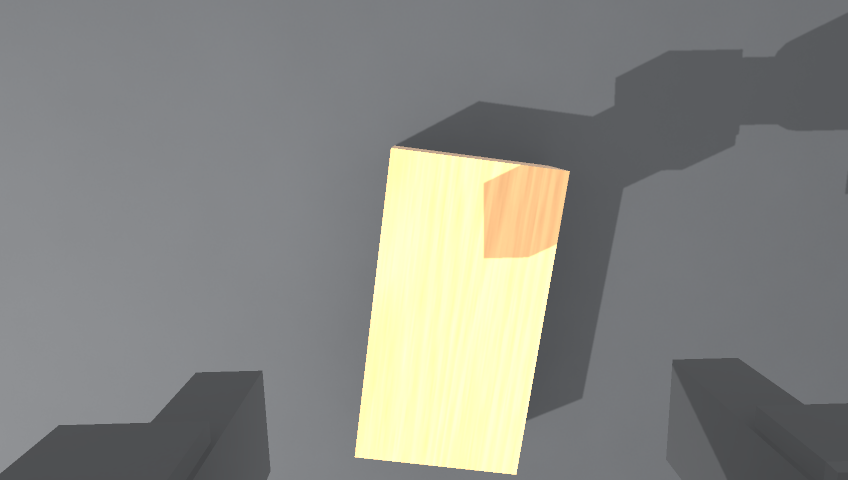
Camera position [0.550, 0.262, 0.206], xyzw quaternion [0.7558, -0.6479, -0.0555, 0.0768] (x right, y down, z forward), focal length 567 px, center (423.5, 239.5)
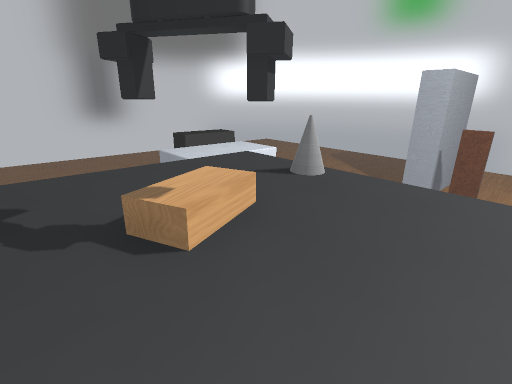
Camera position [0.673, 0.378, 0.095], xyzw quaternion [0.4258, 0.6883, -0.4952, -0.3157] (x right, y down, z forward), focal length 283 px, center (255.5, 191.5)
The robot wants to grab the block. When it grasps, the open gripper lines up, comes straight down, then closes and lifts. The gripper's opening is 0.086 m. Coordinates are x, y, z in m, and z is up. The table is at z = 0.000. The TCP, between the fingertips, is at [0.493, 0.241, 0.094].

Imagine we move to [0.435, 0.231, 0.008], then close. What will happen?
It's held firmly, and lifts cleanly.

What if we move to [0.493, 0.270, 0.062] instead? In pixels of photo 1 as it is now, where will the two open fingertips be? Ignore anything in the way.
[190, 345] and [511, 336]

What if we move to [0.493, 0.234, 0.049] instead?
[331, 346] and [625, 338]

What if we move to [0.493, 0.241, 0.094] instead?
[267, 421] and [666, 410]

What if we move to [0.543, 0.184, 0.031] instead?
[518, 197] and [793, 191]

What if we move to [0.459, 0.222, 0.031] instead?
[361, 426] and [616, 419]

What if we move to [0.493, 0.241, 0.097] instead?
[263, 428] and [674, 416]

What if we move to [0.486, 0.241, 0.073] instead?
[285, 405] and [625, 396]
